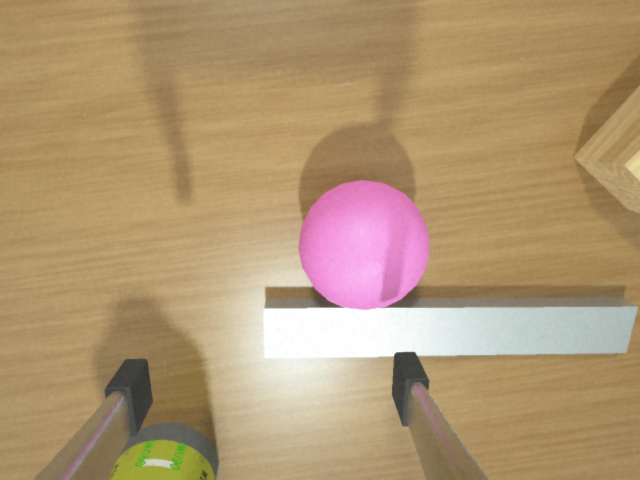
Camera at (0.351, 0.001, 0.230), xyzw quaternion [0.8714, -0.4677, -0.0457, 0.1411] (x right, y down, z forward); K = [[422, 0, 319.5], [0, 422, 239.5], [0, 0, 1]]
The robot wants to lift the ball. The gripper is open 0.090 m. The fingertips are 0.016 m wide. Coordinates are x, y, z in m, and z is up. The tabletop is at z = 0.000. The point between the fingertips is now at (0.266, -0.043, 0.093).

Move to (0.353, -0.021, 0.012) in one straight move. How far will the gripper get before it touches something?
About 0.051 m

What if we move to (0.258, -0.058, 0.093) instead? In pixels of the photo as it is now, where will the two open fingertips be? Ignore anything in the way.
(177, 414) and (411, 406)

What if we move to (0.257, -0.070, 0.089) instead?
(204, 424) and (429, 416)

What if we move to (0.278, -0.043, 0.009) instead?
(211, 272) and (373, 269)

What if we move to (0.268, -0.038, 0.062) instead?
(164, 329) and (369, 324)

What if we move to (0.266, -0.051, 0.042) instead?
(199, 324) and (382, 320)
